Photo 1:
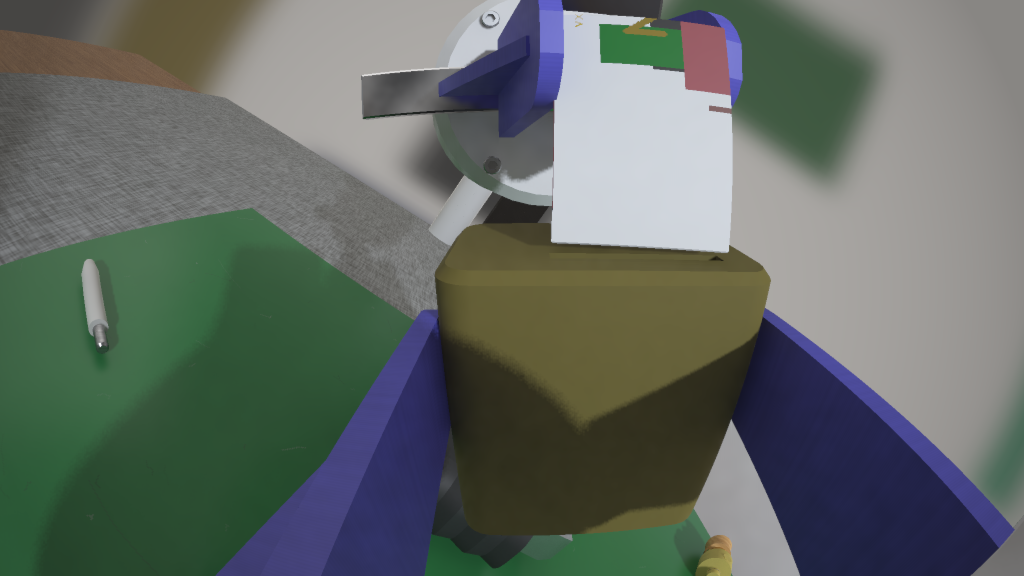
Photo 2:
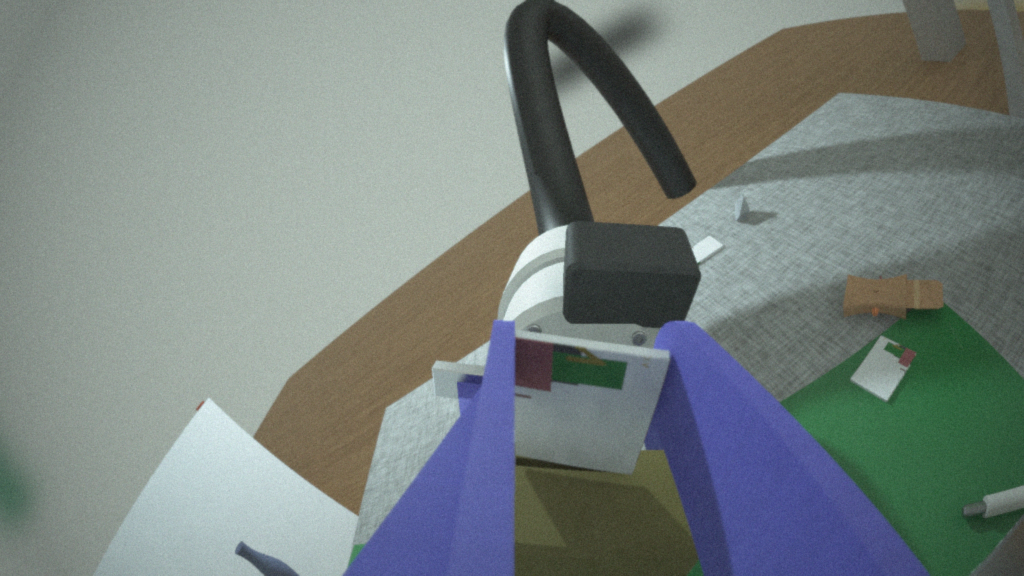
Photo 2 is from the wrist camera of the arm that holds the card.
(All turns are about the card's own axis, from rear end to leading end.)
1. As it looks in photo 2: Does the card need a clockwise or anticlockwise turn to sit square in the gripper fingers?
Anticlockwise
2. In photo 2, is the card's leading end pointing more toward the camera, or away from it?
Away
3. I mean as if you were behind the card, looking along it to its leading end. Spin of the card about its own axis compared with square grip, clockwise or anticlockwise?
Clockwise
